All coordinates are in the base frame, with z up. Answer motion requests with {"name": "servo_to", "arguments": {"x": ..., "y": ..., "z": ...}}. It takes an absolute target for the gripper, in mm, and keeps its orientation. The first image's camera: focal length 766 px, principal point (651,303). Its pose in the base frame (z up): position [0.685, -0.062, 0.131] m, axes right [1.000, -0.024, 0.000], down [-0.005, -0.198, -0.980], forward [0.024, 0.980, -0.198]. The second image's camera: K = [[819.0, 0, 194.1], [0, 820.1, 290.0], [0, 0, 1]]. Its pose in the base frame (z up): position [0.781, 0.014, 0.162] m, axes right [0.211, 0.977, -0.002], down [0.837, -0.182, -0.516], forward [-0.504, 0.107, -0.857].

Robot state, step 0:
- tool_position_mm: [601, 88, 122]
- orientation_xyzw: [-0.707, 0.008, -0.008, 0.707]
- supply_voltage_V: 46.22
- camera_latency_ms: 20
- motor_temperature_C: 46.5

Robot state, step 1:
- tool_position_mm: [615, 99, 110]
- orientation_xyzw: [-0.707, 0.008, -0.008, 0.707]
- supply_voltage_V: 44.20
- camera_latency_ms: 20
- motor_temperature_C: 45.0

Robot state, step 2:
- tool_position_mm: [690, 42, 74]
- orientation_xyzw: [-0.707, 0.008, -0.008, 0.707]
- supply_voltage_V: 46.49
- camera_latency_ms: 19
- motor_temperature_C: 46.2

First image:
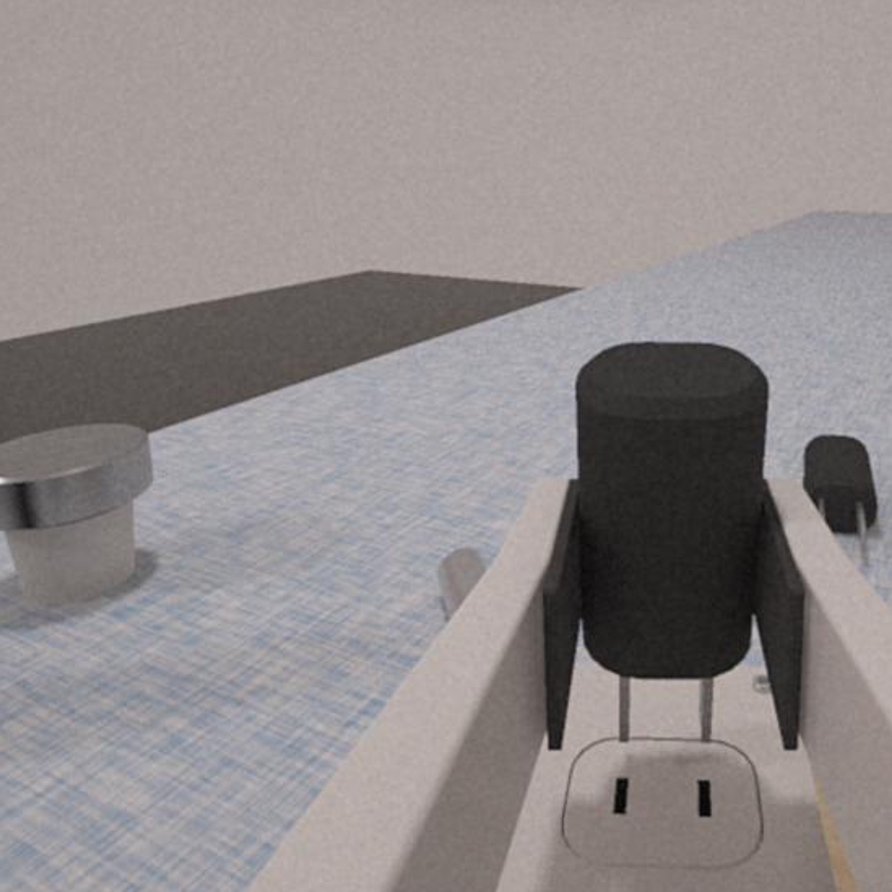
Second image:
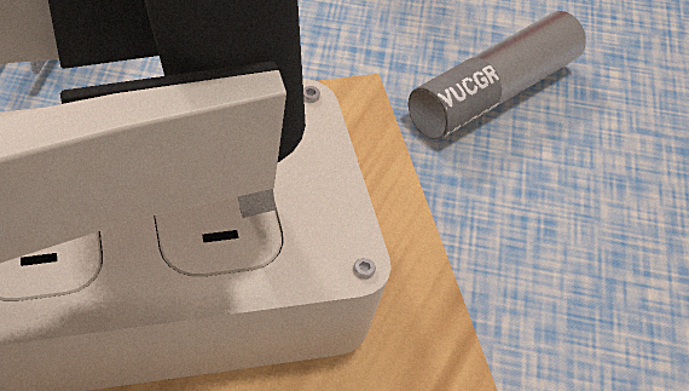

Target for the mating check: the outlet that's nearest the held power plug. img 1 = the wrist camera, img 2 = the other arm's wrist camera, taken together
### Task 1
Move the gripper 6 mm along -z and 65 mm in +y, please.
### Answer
{"name": "servo_to", "arguments": {"x": 690, "y": 107, "z": 68}}
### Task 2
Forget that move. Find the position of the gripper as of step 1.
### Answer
[615, 99, 110]
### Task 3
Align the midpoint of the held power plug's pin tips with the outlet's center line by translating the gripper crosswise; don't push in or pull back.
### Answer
{"name": "servo_to", "arguments": {"x": 689, "y": 35, "z": 74}}
